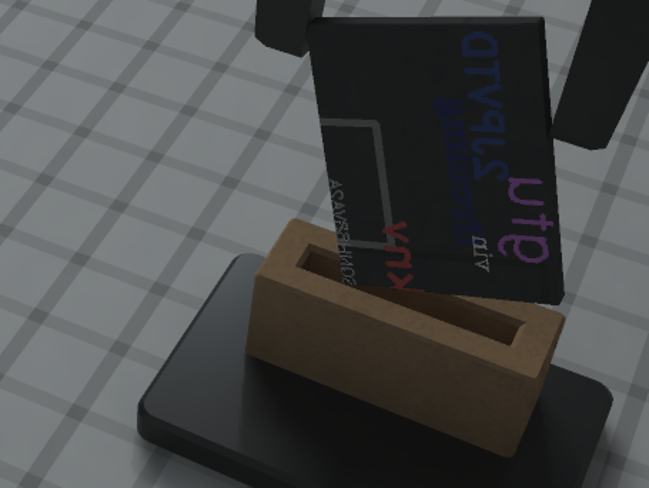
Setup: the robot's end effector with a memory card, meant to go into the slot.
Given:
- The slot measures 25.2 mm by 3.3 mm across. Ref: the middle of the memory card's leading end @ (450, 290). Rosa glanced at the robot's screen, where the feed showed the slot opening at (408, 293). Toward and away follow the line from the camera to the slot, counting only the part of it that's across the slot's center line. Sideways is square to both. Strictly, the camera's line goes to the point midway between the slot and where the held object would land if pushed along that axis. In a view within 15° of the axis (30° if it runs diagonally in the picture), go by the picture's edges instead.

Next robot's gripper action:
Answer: Tilt the memory card's upper end 17.2° right and 12.0° closer to the camera, pivoting on its lower end. Move the memory card 4.3 mm left and 4.6 mm farther from the camera. Then guide it straight in.

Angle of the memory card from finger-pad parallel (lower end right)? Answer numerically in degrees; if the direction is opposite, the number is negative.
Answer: +18.9

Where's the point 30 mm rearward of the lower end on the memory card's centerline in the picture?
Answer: (421, 38)

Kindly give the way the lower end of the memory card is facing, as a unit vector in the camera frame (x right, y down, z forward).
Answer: [0.22, 0.87, 0.43]

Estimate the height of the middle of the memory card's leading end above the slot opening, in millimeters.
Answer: 6.7 mm

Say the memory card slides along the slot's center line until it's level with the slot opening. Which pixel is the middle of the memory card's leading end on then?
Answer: (439, 330)

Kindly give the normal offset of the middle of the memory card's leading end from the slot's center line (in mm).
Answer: 6.3 mm
